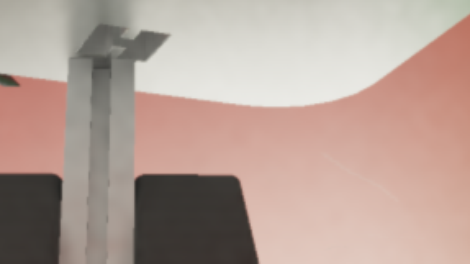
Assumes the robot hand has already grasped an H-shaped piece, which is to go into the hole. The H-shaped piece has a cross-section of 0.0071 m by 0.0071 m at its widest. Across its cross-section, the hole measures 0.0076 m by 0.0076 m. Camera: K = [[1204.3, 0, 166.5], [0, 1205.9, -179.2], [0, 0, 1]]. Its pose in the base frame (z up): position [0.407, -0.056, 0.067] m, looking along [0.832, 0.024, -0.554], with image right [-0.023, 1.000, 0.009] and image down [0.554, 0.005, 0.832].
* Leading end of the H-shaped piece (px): [101, 71]
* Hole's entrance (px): [123, 43]
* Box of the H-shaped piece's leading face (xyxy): [68, 57, 135, 85]
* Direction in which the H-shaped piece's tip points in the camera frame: [-0.01, -0.81, 0.59]
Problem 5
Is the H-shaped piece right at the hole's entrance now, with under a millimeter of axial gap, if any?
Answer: Yes
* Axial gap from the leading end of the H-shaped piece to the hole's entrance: 0.0003 m
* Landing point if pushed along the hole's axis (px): [101, 68]
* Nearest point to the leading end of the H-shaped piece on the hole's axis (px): [123, 46]
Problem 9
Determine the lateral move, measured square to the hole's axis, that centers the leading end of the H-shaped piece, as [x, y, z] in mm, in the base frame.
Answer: [-6.8, 2.4, 0.0]
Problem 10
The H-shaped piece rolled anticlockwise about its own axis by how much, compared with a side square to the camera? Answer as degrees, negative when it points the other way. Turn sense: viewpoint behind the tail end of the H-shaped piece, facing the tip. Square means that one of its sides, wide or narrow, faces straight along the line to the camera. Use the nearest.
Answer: +0.1
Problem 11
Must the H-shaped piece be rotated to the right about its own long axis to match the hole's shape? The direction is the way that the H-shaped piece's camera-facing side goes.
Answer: Yes
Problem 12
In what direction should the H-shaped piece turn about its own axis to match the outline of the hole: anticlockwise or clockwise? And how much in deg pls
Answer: Clockwise, 17.5°
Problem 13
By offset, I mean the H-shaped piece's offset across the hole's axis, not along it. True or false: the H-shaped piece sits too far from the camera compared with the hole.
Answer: True
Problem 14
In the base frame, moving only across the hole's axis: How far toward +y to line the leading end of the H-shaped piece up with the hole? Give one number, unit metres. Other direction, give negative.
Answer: +0.0024
